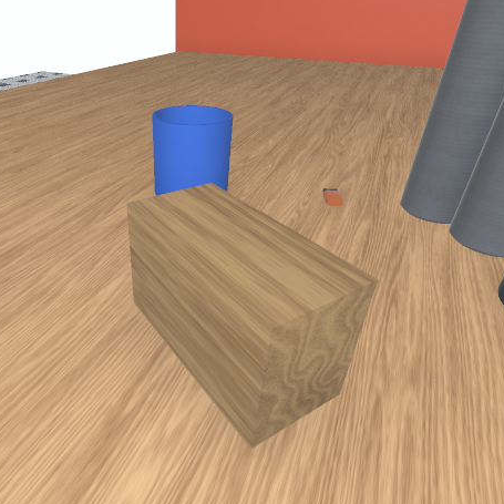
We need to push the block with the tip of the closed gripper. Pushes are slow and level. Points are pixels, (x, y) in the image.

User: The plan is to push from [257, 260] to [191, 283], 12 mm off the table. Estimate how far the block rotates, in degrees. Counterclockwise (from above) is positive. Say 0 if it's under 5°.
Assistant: 23
